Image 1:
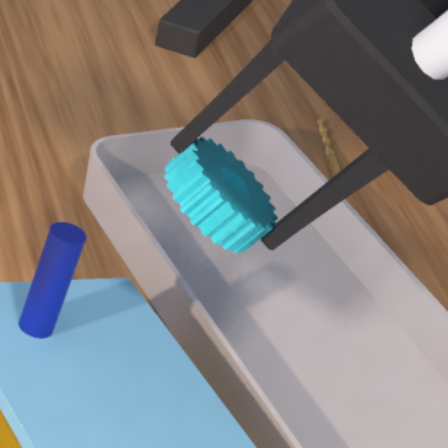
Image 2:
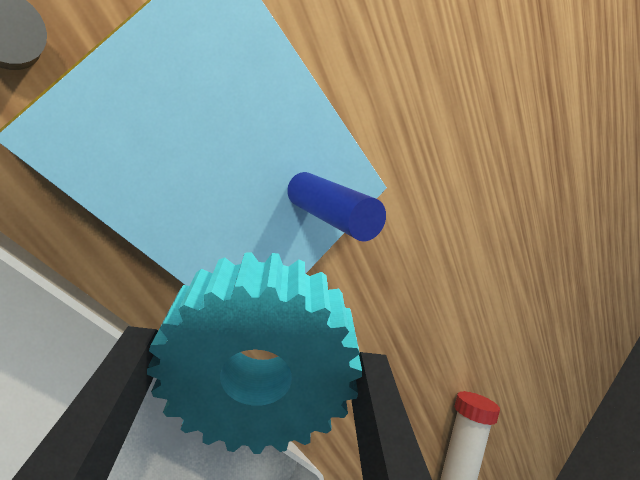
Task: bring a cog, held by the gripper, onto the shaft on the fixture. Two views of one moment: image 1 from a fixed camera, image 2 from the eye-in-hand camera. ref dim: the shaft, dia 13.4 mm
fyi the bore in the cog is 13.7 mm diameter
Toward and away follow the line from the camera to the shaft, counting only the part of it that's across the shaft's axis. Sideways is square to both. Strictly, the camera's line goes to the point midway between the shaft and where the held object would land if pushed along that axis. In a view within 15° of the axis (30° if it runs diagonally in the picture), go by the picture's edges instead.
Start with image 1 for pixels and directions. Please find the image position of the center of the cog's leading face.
[206, 207]

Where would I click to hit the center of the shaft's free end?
[68, 232]

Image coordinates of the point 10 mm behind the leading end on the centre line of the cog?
[227, 188]

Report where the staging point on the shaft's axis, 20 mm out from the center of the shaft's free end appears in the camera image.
[84, 185]

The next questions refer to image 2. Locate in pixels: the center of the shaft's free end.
[367, 219]

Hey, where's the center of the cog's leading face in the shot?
[262, 335]

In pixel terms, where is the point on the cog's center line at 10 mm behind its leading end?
[257, 365]

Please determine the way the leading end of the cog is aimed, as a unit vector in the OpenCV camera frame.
[-0.04, -0.39, 0.92]

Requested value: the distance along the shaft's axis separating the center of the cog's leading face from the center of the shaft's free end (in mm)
20.1 mm

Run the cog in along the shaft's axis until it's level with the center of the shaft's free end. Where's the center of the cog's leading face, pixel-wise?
[234, 296]

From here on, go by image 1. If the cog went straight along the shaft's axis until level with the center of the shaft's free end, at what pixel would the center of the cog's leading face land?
[187, 253]

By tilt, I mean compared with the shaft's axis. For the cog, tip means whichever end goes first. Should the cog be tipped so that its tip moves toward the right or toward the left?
Its tip should move toward the right.

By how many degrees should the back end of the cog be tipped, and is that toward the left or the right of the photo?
26°, toward the left.
